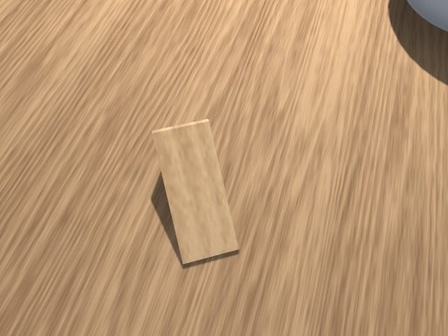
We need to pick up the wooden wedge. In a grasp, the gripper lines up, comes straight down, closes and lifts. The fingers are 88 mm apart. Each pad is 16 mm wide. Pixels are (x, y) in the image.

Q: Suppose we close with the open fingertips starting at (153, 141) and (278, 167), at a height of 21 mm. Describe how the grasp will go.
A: It's held firmly, and lifts cleanly.
